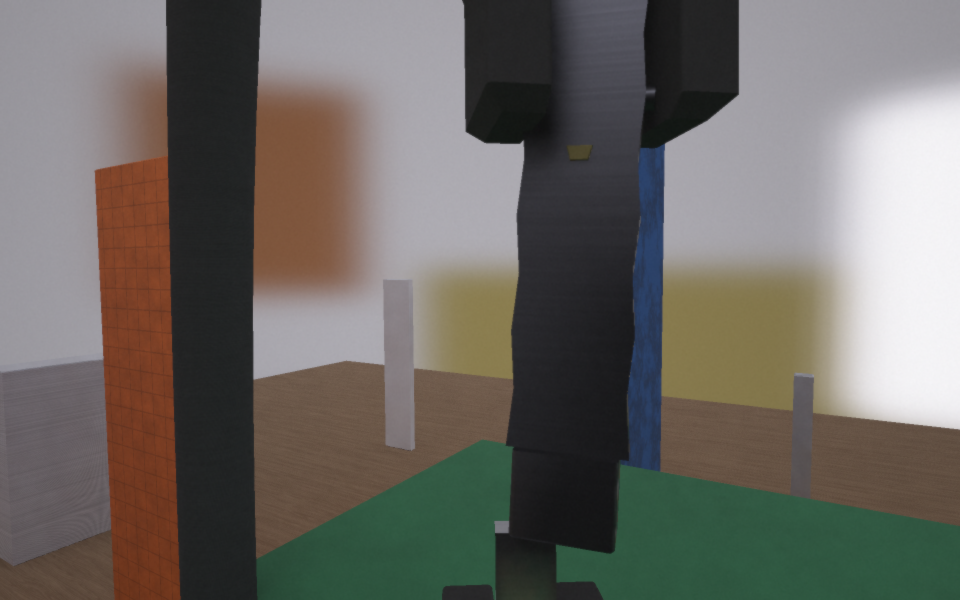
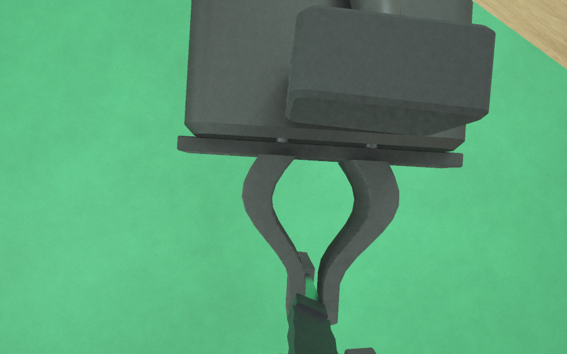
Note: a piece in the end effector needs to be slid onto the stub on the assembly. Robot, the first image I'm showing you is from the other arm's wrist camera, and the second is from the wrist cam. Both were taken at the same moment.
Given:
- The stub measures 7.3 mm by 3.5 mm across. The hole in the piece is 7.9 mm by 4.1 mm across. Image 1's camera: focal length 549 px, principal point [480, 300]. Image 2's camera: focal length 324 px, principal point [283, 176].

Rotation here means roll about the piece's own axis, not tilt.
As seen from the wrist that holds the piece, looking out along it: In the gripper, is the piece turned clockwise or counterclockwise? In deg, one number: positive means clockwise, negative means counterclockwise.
+25

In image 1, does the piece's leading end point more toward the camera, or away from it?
away

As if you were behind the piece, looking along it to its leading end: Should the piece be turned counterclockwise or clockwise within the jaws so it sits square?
counterclockwise

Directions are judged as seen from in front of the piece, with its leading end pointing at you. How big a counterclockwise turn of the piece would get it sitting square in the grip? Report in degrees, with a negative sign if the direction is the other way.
-25
